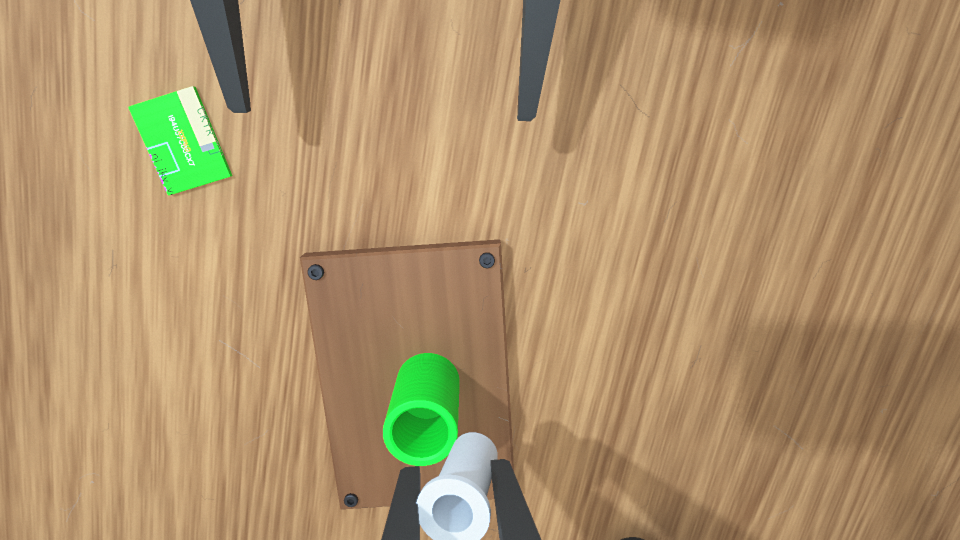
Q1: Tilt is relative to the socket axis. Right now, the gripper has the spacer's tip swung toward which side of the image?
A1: Right
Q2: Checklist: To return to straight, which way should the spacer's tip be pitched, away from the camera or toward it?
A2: The tip should be pitched 4° toward the camera.
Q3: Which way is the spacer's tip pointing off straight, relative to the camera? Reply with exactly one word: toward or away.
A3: away
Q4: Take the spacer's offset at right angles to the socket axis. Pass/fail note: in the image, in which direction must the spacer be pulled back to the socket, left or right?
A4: Left
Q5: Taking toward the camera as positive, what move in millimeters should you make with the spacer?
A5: 0.8 mm
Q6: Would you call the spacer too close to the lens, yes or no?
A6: No
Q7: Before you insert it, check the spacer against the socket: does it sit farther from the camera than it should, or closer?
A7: Farther
